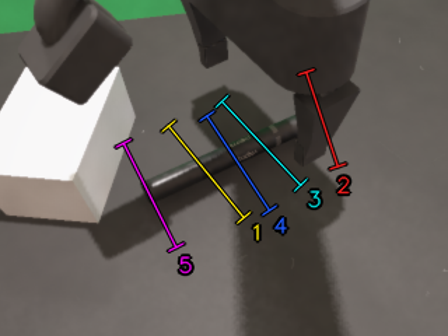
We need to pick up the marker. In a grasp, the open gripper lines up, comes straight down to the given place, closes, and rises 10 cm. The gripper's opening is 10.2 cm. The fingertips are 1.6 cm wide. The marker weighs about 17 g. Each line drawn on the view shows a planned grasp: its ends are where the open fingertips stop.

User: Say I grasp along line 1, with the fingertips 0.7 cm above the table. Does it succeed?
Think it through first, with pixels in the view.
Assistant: Open fingertips: (168, 126) and (243, 217)
Way in: clear.
The fingers overlap it by 0.9 cm from their tips.
Width at the pads: 1.6 cm
Once gripped, the pads press on it head-on.
Weight: about 17 g
Center of mass: (234, 153), 2.6 cm horizontally from the middle of where it's gripped
The pads can hold that.
Answer: Yes
